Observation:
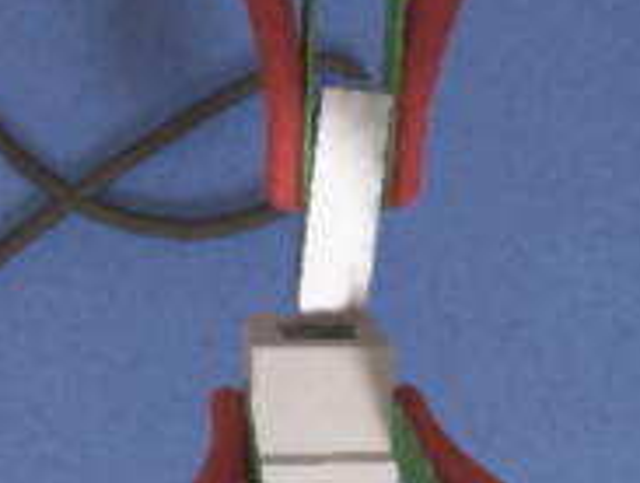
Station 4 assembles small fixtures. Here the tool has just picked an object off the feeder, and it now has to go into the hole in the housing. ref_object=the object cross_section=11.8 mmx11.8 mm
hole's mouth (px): (315, 329)
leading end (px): (325, 313)
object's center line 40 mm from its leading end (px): (350, 102)
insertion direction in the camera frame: [0.00, 0.97, 0.22]
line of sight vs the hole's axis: 75°
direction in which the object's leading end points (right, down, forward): [-0.06, 0.92, 0.38]
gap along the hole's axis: 0.25 cm
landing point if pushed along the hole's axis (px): (324, 326)
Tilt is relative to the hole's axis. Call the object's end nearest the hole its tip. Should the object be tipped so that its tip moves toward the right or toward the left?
Its tip should move toward the right.
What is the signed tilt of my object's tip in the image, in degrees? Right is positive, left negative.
-5°
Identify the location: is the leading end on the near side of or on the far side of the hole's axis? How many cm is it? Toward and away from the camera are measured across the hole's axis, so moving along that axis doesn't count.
Unclear from this view: probably between 0.10 cm to the far side and 1.20 cm to the far side. I'd look again from closer, or from another side.
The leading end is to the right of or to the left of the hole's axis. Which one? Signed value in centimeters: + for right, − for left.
0.16
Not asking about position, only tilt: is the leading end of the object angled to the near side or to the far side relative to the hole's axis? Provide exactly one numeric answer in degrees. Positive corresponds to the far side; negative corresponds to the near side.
9
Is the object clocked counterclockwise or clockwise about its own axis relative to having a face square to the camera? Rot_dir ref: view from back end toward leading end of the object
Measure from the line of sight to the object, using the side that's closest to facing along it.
counterclockwise
